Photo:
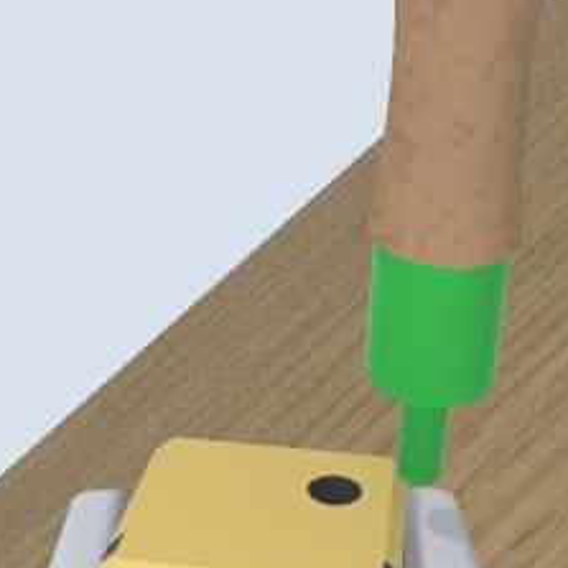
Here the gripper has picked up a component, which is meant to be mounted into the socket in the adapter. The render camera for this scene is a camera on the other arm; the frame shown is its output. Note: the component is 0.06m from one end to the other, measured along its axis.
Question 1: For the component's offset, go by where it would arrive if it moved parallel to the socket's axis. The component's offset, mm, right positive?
7.2 mm

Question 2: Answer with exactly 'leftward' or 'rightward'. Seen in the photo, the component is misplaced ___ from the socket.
rightward

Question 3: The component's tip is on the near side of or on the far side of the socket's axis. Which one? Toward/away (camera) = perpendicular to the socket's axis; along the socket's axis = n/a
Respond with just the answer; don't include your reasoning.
Far side

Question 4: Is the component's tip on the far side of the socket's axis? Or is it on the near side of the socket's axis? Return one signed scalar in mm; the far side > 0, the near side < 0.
+2.2

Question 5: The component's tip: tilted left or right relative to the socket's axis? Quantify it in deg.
Left, 2.1°

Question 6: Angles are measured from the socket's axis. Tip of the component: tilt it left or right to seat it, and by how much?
Right by 2.1°

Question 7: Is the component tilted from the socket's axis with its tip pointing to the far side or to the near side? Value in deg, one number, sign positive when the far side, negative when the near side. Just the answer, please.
+7.6

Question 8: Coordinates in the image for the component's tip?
(418, 471)

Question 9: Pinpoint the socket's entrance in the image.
(334, 490)

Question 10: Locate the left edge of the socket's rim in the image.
(309, 488)

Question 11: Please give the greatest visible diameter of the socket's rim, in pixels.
51 px

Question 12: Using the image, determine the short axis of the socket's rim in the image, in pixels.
28 px

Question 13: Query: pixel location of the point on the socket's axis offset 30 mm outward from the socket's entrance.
(345, 159)

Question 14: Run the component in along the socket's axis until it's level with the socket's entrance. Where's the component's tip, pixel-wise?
(418, 482)
